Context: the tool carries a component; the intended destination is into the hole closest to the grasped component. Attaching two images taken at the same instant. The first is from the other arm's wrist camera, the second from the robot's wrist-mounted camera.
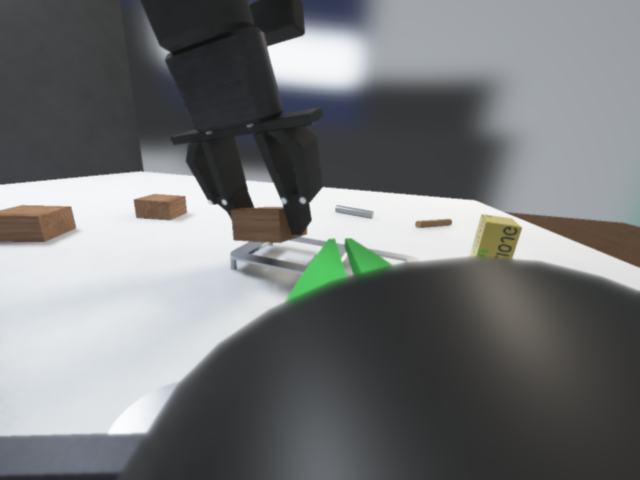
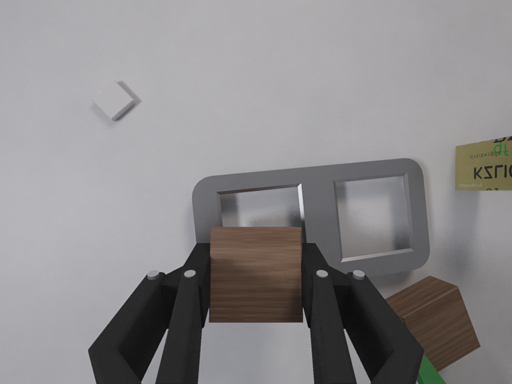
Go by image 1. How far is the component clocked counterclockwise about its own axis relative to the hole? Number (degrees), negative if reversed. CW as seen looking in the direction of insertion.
-6
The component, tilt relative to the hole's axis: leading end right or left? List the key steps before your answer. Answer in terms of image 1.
Leading end at (272,237)
20 mm back along its center line: (270,213)
If it were straight, that would be at (272,214)
The difference has a component of 1.9 px left
At about 1.25 px/mm, that's 1.9 / 1.25 = 1.5 mm
Its rear end leans asin(1.5 / 20) = 4° that way, so its leading end points right
Final answer: right
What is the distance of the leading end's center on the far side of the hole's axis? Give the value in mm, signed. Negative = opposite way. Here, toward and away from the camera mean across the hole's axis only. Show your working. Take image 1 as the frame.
Image 1: leading end at (272,237), hole at (289,248)
Image 2: leading end at (256,266), hole at (263,230)
Let g be the gap along the axis, d the offset away from image 1's camera, and s the offset to the right in image 1
s ≈ -15.4 mm
In image 1 it looks 8.7 mm out along the axis: 0.93 g + 0.36 d + 0.01 s = 8.7
In image 2 it looks 8.3 mm out along the axis: 0.23 g - 0.91 d + 0.36 s = 8.3
Solving: g = 14.0 mm, d = -11.7 mm
Final answer: -11.7
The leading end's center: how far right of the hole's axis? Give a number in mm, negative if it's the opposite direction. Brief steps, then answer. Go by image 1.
Leading end at (272,237), hole at (289,248)
Gap along the axis ≈ 14.1 mm
Pushed straight in, it lands at (272,253)
Its miss has a component of 17.7 px left
Scale that way ≈ 1.15 px/mm
Offset = 17.7 / 1.15 = 15.4 mm
Final answer: -15.4
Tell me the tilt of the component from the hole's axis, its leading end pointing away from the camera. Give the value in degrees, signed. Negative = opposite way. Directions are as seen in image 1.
-10
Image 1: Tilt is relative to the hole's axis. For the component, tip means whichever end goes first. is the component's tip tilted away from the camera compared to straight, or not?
no
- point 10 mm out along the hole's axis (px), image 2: (267,232)
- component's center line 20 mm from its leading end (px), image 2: (256,272)
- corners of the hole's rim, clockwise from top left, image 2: (219,194), (298,186), (305,264), (228,276)
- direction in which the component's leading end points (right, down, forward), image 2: [0.00, 0.11, 0.99]
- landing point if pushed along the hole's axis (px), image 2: (252,260)
